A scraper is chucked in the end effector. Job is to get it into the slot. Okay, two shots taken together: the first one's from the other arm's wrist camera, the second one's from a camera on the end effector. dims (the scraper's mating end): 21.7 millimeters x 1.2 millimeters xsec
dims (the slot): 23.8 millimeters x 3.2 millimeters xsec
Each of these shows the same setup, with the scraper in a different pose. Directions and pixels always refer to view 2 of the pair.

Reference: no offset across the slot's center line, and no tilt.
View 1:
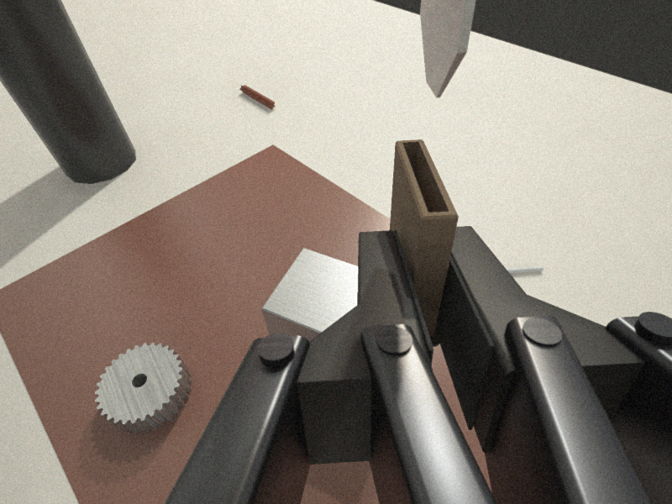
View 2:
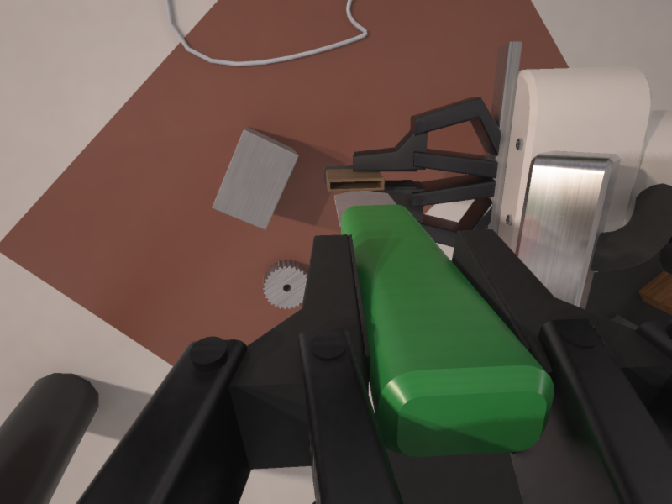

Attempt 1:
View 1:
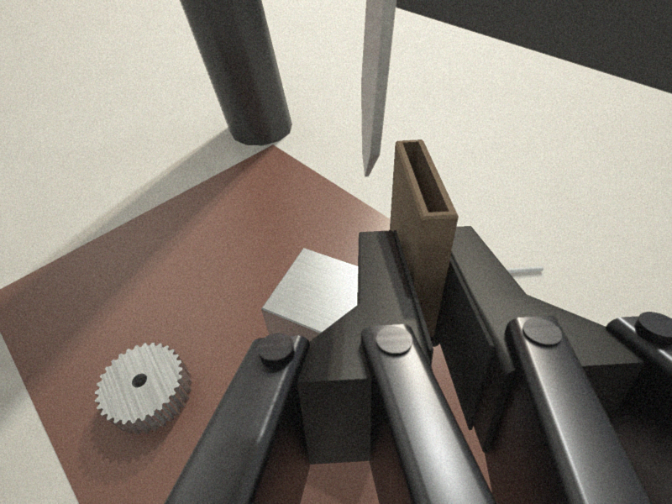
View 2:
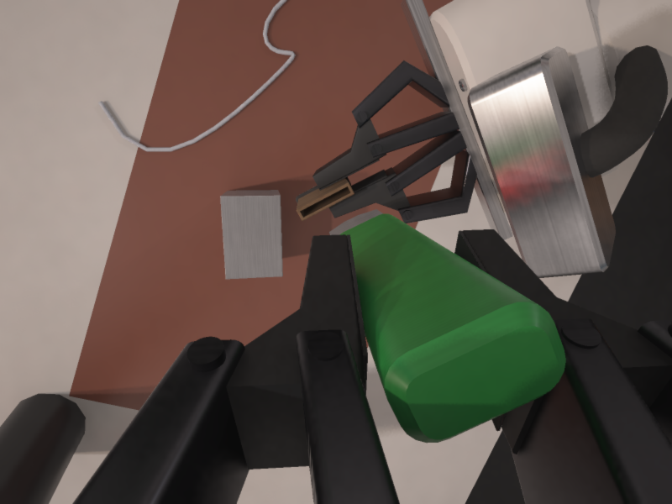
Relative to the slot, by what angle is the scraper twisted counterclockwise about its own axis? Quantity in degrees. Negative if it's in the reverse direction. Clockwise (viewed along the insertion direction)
-2
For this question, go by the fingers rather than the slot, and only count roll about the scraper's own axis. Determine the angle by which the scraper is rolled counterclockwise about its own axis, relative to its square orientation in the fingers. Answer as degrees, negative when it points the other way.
24
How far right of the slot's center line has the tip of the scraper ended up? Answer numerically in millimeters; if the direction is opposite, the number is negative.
11.0
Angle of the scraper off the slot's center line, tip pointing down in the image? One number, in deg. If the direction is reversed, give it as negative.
4
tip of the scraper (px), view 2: (351, 219)
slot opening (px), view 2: (325, 202)

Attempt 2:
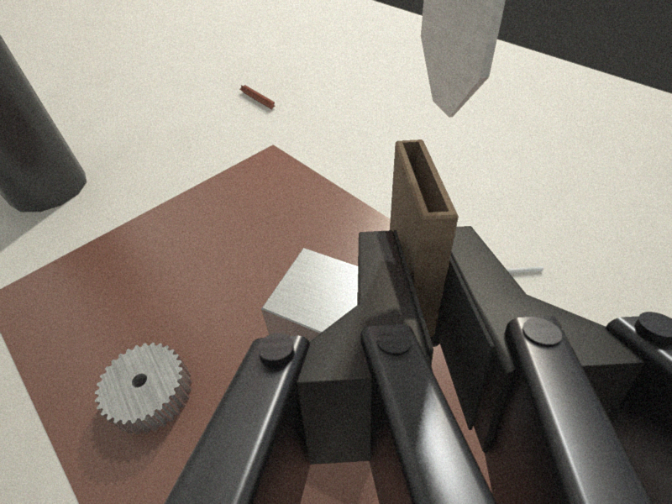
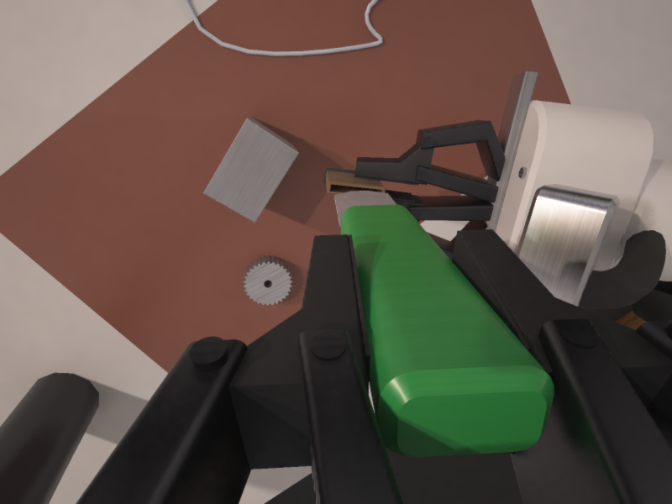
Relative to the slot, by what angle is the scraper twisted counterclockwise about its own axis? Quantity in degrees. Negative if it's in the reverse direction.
8
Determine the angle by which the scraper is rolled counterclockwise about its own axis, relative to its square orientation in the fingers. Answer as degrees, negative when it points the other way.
0
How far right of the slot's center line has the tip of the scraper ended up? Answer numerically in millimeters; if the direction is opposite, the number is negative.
0.1
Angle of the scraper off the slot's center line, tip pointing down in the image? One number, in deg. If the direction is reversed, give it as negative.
0
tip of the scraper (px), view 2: (359, 191)
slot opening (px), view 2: (356, 190)
